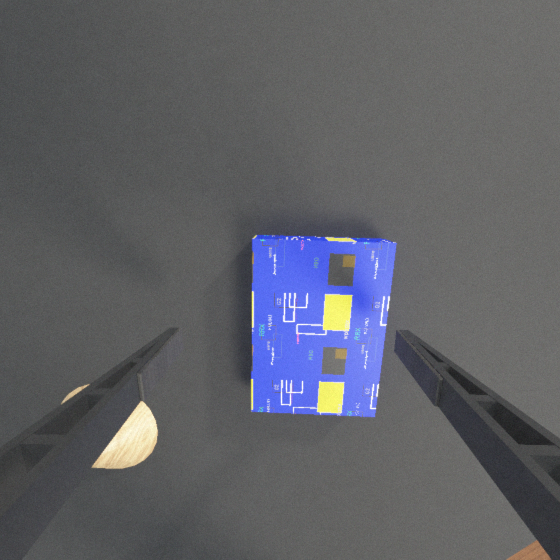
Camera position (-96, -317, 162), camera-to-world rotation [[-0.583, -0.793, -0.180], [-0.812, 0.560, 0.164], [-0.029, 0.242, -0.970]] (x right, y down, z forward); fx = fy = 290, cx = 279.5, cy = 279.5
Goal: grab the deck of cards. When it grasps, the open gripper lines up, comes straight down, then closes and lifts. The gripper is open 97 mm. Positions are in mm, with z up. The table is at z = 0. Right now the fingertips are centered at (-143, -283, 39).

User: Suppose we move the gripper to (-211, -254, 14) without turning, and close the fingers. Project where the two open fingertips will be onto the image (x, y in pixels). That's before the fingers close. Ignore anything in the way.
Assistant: (233, 429) and (395, 433)

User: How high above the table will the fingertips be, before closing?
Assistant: 14 mm

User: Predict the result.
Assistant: The fingers miss it, and close on air.

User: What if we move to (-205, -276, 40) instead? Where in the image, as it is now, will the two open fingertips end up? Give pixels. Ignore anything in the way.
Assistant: (250, 440) and (447, 444)

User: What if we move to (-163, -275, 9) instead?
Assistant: (212, 348) and (381, 350)

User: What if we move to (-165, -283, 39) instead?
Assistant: (212, 373) and (419, 376)

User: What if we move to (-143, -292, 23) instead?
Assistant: (207, 314) and (398, 316)

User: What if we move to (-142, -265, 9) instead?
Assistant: (176, 329) and (347, 331)
